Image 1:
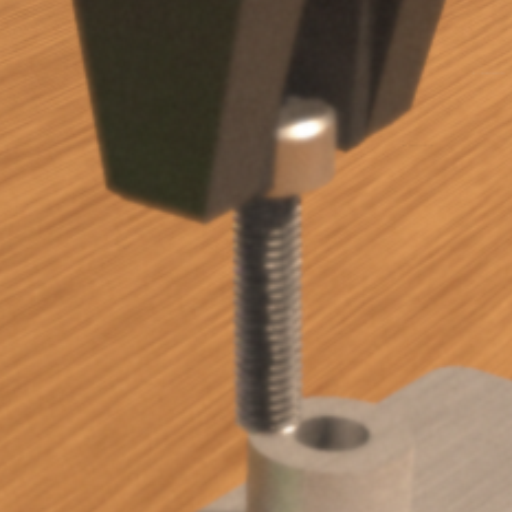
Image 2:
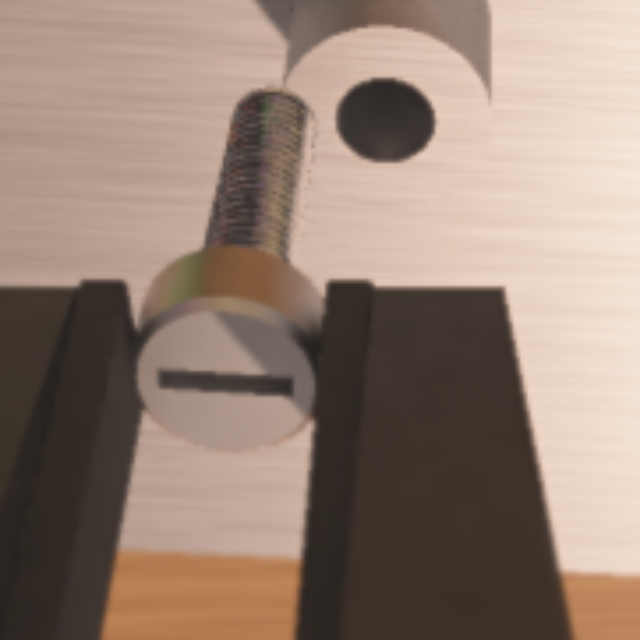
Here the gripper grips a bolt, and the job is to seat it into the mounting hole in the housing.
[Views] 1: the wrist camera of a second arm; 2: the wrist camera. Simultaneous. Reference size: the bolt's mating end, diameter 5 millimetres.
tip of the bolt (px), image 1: [268, 422]
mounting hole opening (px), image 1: [330, 433]
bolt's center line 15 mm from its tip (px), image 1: [266, 232]
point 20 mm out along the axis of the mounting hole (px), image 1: [343, 186]
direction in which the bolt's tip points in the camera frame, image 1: [0.04, 0.88, 0.47]
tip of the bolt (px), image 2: [274, 122]
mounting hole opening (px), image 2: [385, 121]
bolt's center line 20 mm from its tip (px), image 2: [235, 332]
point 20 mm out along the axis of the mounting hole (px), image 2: [370, 334]
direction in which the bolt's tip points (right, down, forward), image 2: [0.01, -0.65, 0.76]
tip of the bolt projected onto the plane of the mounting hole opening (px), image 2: [278, 95]
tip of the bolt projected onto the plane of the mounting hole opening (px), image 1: [267, 457]
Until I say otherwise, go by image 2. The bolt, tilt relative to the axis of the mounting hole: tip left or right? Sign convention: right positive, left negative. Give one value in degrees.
+1
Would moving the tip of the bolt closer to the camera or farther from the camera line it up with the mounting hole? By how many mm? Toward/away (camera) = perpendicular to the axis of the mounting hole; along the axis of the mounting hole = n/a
farther, 0.9 mm
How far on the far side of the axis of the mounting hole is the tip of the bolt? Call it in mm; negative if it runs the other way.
-0.9
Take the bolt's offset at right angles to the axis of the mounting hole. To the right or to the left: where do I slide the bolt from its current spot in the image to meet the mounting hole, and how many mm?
To the right, 6.4 mm
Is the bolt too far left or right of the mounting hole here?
left
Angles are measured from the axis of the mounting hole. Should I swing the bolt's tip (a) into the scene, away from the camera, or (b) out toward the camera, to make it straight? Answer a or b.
b
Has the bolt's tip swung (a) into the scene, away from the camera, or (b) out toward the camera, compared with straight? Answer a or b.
a
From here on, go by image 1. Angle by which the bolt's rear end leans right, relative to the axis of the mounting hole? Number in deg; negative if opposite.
-2
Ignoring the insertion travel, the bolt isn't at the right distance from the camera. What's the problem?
It's too close to the camera.
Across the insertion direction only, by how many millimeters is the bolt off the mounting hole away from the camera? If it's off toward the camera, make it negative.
-4.4 mm
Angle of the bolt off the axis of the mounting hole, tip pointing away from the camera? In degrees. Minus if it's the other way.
0
